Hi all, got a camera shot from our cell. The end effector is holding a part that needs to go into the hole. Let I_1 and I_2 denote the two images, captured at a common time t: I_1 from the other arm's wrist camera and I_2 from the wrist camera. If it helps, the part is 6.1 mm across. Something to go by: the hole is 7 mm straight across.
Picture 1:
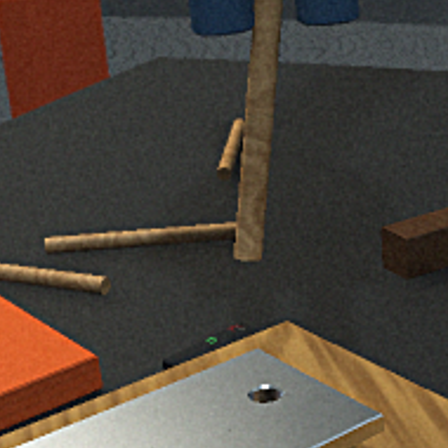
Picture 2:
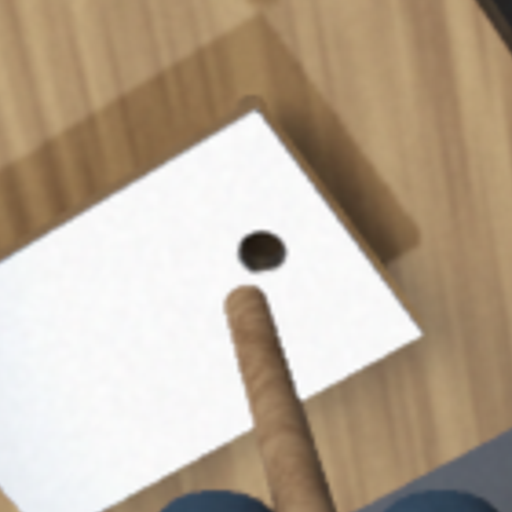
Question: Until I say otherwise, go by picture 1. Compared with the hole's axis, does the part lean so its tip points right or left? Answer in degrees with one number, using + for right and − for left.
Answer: -10

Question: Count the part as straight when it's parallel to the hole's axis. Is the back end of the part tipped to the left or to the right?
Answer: right

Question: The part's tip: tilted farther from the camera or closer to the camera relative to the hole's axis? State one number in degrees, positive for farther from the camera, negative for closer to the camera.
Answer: -7

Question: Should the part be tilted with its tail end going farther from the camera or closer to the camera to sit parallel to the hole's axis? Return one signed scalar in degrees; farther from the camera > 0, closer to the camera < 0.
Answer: -7

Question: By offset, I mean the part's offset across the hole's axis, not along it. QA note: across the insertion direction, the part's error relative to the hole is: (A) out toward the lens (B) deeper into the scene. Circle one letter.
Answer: B

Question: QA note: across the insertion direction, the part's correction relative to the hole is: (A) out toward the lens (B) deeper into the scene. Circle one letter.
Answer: A

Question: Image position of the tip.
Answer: (247, 257)

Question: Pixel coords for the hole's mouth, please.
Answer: (265, 393)

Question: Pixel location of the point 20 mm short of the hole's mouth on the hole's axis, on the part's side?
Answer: (257, 312)

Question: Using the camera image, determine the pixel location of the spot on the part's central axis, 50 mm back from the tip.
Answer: (266, 29)

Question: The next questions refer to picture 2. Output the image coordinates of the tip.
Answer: (245, 304)

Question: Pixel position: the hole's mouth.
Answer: (261, 252)

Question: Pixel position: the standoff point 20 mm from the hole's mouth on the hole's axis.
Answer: (256, 329)

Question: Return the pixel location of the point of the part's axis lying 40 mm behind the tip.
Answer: (293, 469)

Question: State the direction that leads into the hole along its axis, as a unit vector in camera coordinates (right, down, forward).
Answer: [0.00, -0.36, 0.93]

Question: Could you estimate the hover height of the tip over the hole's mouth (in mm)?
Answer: 29.1 mm

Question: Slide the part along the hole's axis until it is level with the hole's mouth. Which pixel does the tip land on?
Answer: (255, 194)

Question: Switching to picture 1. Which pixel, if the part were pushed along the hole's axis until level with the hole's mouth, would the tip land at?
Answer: (259, 374)
